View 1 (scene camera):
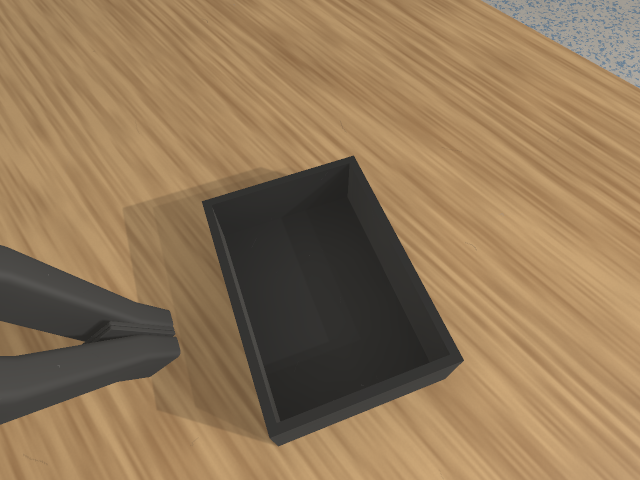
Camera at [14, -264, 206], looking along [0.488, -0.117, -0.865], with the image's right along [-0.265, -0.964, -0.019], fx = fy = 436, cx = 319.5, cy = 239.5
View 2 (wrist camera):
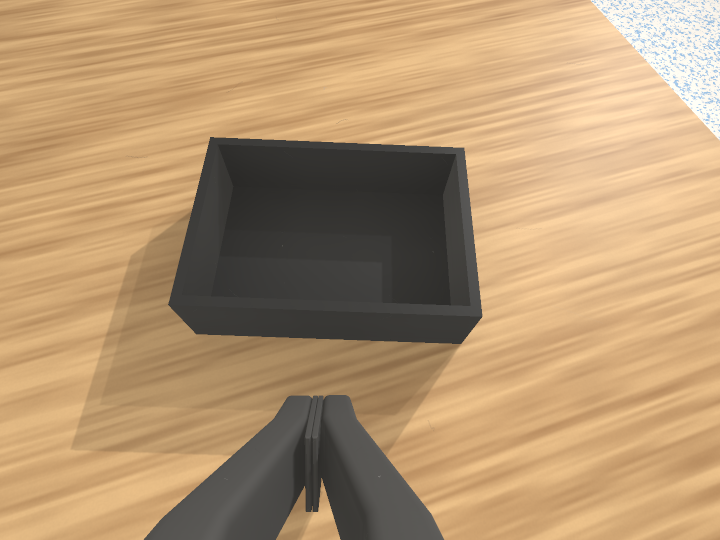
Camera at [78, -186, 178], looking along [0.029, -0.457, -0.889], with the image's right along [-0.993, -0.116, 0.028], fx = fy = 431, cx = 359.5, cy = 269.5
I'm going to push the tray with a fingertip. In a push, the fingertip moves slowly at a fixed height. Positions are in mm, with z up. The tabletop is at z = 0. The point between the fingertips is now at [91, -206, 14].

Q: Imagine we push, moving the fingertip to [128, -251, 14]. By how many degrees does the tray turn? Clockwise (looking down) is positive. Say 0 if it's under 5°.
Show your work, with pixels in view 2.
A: The push goes from [318, 425] to [245, 297].
In view 2, it goes mostly up.
The center of mass is at [333, 244].
The push's line passes left of the center of mass.
Pushing up, left of the center of mass, turns it clockwise.
Answer: 19
